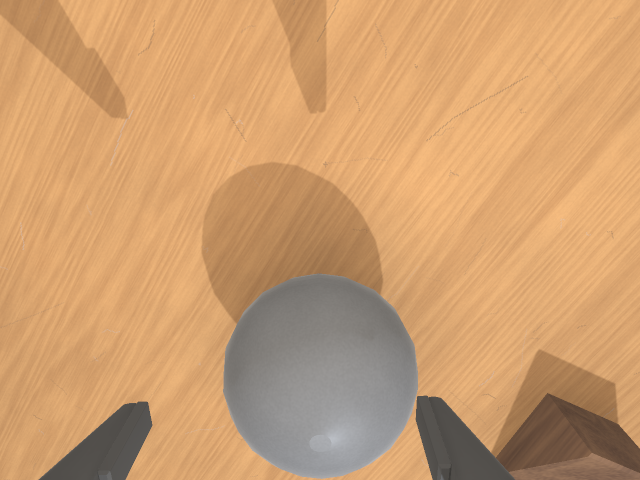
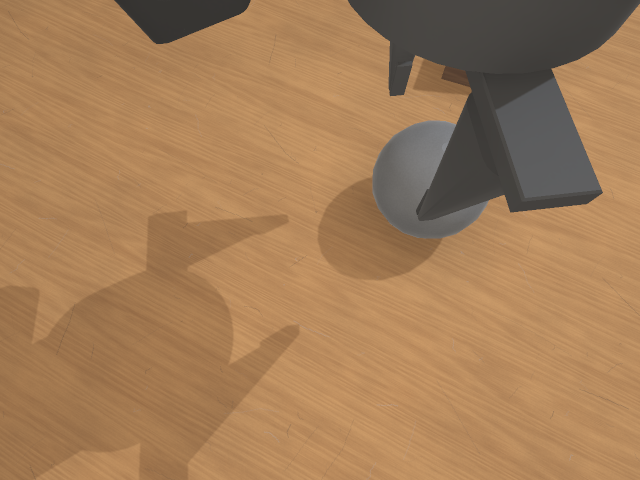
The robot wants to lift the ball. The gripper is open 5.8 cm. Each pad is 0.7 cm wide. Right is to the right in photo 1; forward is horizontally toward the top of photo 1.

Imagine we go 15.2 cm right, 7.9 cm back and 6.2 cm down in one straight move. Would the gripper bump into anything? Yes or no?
Yes
